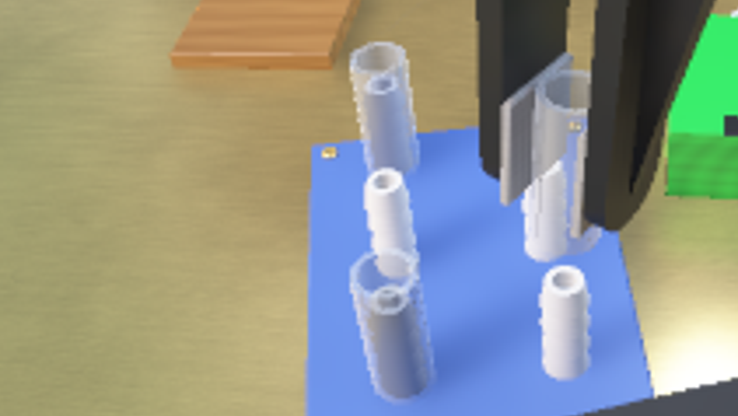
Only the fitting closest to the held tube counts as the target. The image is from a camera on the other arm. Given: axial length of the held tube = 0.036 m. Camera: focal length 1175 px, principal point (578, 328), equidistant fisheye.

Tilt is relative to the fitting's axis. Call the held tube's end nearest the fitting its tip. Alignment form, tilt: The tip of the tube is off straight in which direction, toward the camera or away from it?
The tip is off straight by 3° toward the camera.

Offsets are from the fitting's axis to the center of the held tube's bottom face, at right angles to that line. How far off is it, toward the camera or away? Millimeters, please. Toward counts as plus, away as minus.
-2 mm

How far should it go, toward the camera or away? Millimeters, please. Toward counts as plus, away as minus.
+2 mm

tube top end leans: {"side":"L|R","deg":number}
{"side":"R","deg":4}

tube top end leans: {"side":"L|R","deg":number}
{"side":"R","deg":4}

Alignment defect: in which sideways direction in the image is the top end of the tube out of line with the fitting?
Right
